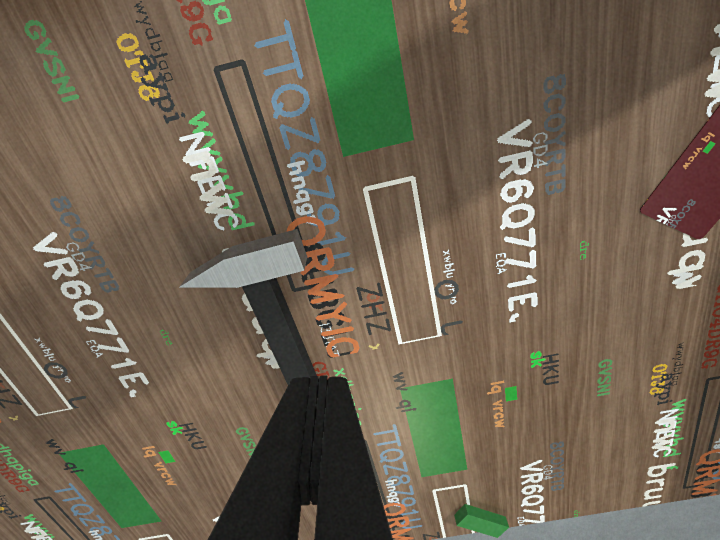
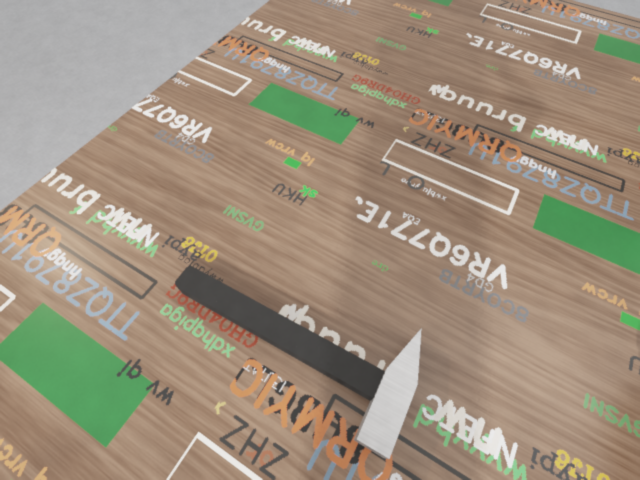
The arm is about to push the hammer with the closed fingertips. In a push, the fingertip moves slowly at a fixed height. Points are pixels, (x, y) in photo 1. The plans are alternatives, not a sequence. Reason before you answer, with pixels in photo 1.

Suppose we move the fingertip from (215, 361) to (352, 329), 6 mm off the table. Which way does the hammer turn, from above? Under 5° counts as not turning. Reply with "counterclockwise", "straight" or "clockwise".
Center of mass: (259, 275)
Looking along the push, its line passes 62 mm right of the center of mass.
Pushing on the right turns it counterclockwise.
Answer: counterclockwise

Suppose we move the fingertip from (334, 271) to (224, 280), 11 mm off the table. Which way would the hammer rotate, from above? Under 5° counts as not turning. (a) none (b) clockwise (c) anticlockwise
Center of mass: (259, 275)
Looking along the push, its line passes 1 mm left of the center of mass.
The fingertip meets that side 79° from head-on, so it slides along it, and the force ends up left of the center of mass.
That turns it clockwise.
Answer: b

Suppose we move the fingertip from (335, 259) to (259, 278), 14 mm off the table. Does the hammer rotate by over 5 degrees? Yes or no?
Center of mass: (259, 275)
Looking along the push, its line passes 1 mm left of the center of mass.
That leaves almost no lever to turn it.
Answer: No
